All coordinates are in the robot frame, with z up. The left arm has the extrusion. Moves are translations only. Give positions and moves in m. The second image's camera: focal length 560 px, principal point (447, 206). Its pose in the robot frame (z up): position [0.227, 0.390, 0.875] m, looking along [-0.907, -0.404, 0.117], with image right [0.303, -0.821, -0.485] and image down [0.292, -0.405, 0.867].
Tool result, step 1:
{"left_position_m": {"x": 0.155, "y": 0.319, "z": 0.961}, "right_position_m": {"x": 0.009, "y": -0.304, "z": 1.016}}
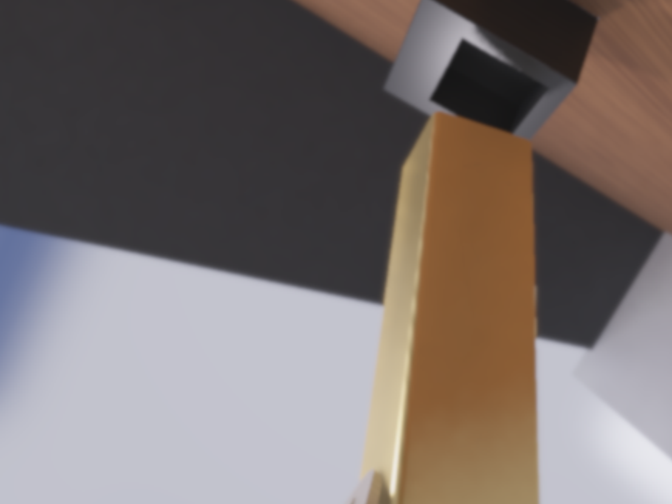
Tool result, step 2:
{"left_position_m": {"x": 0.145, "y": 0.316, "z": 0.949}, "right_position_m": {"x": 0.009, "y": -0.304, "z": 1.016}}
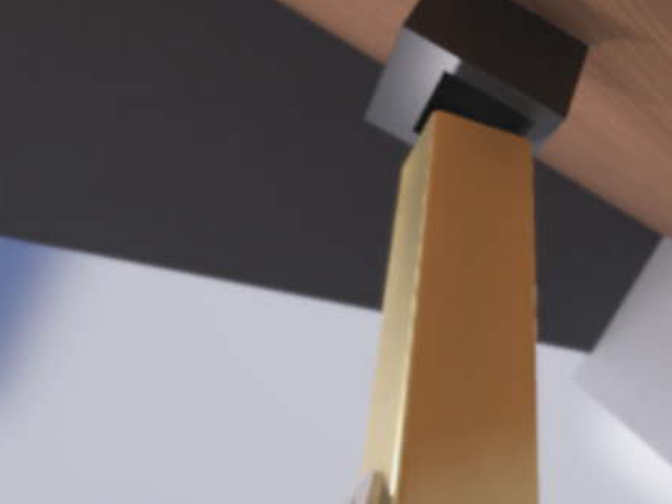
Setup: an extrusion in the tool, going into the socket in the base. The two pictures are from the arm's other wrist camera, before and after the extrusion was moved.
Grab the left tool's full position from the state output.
{"x": 0.145, "y": 0.316, "z": 0.949}
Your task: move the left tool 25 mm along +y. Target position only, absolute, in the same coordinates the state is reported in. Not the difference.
{"x": 0.145, "y": 0.341, "z": 0.949}
